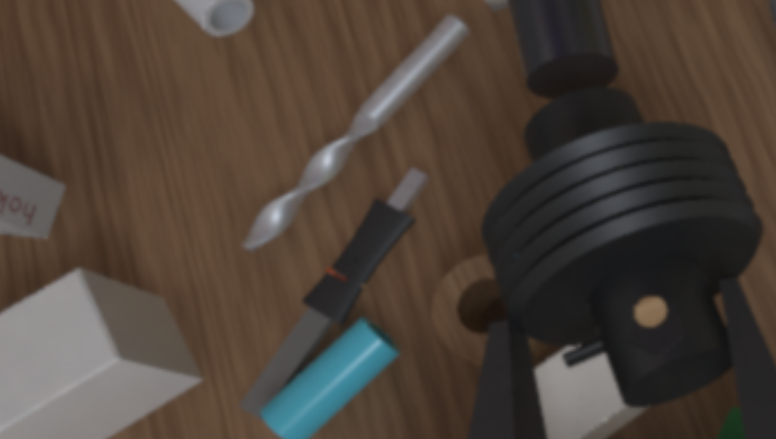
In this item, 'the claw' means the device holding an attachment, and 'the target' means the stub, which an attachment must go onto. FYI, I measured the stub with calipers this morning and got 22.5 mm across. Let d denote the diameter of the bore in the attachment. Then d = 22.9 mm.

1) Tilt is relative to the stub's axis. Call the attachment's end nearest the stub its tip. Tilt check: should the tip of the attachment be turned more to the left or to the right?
right

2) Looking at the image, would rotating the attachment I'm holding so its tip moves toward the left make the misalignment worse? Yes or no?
Yes

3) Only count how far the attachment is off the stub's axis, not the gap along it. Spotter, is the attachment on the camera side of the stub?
Yes

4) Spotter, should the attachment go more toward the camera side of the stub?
No

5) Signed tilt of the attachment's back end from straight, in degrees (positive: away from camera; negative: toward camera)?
-8°

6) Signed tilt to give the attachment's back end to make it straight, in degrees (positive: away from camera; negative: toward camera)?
+8°
